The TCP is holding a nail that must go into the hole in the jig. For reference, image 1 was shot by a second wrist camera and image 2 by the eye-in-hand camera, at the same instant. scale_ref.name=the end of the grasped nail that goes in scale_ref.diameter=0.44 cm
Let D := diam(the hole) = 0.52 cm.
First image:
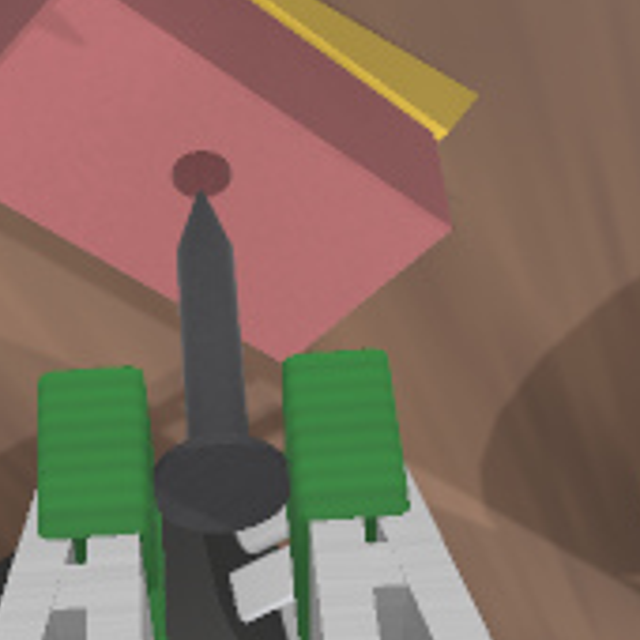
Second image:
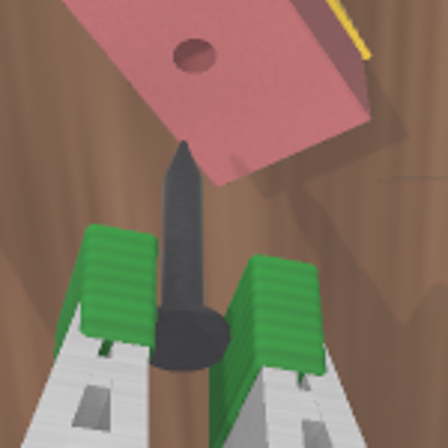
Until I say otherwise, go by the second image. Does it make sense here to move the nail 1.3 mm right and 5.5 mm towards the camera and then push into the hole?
Yes. It's already straight, so go ahead.
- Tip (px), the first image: (200, 193)
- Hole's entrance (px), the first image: (201, 175)
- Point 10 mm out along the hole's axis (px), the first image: (207, 258)
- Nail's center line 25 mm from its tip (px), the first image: (218, 436)
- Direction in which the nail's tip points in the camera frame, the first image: [-0.06, -0.82, 0.56]
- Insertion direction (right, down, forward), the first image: [-0.06, -0.82, 0.56]
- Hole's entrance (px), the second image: (194, 56)
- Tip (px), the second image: (183, 141)
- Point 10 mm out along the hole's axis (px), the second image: (194, 112)
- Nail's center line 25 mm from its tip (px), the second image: (182, 305)
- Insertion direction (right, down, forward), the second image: [-0.01, -0.72, 0.69]
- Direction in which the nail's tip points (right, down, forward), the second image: [-0.01, -0.72, 0.69]
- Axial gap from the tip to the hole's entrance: 8.7 mm
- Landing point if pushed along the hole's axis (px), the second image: (183, 93)
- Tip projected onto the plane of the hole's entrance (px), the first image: (195, 121)
